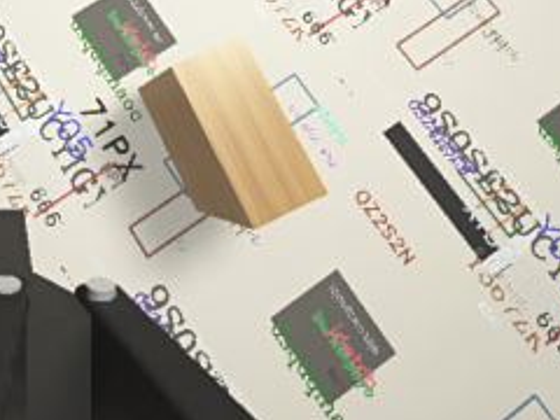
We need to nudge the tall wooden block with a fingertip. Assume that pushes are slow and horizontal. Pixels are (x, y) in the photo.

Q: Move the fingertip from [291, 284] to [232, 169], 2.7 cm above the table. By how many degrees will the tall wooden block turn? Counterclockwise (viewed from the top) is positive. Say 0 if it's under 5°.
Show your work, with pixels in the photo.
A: In the photo, it goes mostly up.
The center of mass is at [216, 132]. Projected to the push's height, it's at [209, 133].
The push's line passes through the center of mass.
Pushing up, through the center of mass, slides it with almost no turn.
Answer: 0
